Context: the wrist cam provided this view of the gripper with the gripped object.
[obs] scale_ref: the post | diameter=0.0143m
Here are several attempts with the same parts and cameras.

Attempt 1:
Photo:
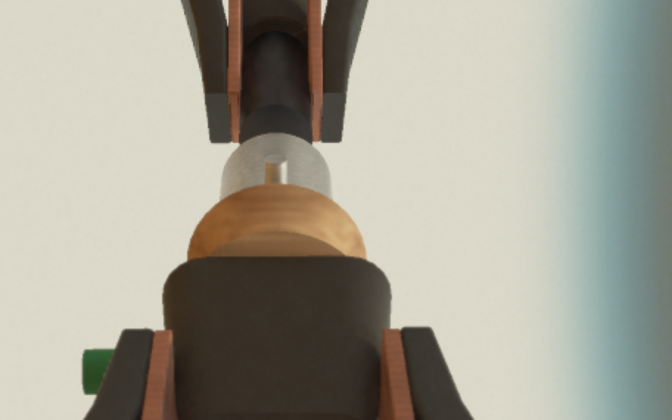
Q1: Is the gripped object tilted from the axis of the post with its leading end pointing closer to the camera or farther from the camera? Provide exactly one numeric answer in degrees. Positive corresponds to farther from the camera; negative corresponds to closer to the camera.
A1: 0
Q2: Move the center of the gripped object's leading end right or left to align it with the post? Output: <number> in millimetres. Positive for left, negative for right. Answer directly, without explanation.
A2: 0.0
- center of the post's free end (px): x=275, y=139

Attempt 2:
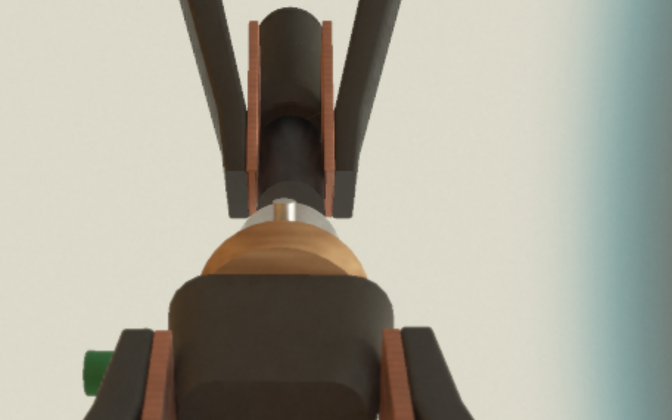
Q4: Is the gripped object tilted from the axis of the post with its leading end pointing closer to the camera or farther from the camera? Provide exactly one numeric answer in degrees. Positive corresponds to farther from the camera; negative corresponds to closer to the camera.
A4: 8
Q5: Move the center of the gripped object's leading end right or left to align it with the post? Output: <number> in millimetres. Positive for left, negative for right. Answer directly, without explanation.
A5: -0.6
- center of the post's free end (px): x=290, y=213

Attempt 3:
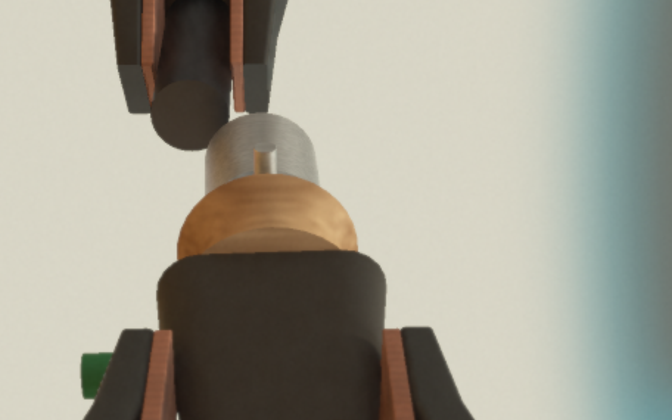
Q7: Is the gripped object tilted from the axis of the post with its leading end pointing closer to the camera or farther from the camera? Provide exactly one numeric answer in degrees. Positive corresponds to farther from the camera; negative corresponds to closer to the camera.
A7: 0
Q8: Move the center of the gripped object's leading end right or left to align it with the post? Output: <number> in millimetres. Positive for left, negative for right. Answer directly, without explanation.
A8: 13.1
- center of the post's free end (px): x=190, y=116

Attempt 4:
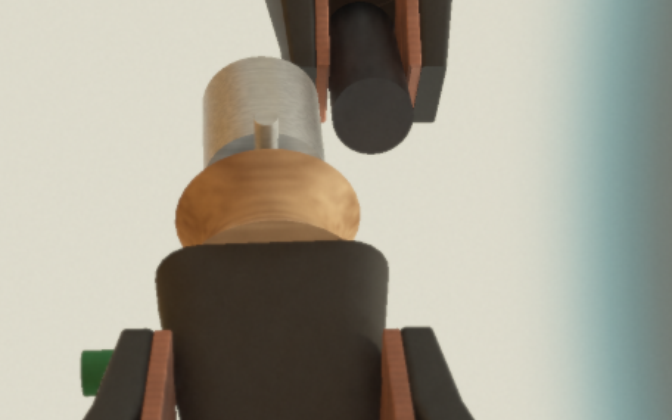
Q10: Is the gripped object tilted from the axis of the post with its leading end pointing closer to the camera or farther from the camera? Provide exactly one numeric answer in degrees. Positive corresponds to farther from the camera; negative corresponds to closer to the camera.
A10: -15
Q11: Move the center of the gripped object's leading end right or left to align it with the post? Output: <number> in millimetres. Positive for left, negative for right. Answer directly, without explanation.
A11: -19.2
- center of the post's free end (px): x=372, y=117

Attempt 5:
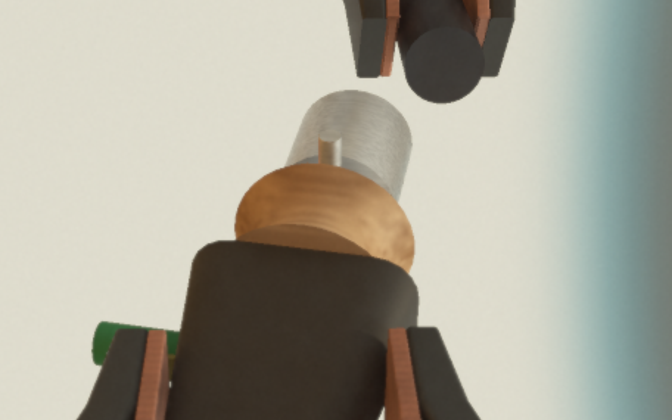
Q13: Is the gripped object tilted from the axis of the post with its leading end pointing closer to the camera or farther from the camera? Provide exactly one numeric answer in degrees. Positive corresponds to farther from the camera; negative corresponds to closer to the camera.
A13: -6
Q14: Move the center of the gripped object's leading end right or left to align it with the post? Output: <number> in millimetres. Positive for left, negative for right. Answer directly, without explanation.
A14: -17.8
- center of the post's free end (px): x=444, y=65

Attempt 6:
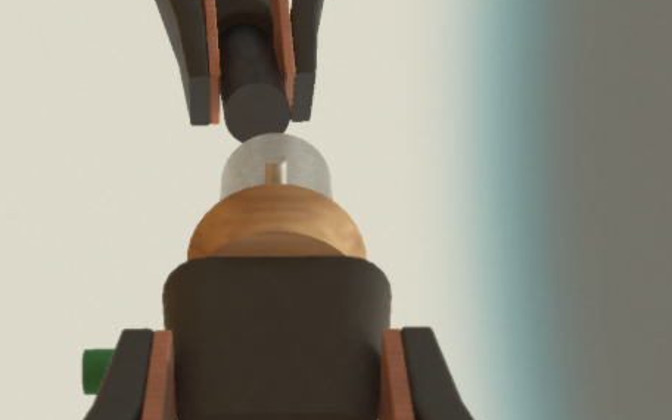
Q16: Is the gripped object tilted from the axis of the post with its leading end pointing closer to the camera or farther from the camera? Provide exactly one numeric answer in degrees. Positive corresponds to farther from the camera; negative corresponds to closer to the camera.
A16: -1
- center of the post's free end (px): x=257, y=115

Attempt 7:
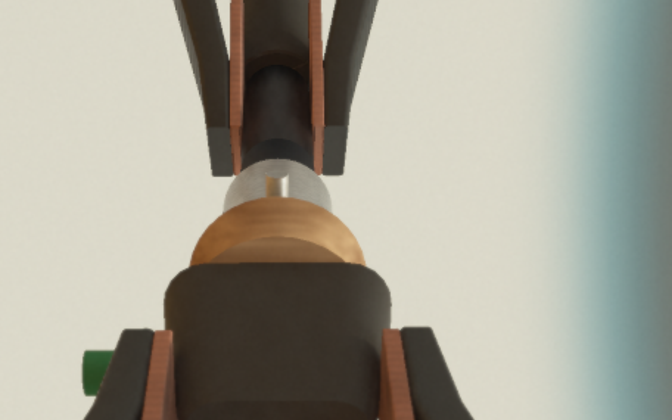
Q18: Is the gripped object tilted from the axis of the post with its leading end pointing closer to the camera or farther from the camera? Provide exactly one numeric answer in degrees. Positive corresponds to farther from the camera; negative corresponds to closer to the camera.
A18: 4
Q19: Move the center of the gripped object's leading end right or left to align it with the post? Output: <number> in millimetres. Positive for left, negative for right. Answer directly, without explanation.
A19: 0.0
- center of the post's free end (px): x=277, y=173

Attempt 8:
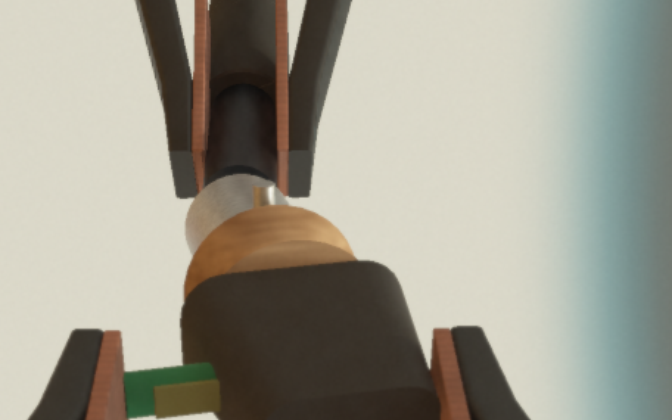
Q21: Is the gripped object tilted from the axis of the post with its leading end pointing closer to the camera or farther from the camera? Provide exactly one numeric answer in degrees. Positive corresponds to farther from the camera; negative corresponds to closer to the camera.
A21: 8
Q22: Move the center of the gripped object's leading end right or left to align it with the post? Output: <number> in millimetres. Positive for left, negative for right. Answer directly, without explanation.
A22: 0.0
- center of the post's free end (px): x=239, y=199
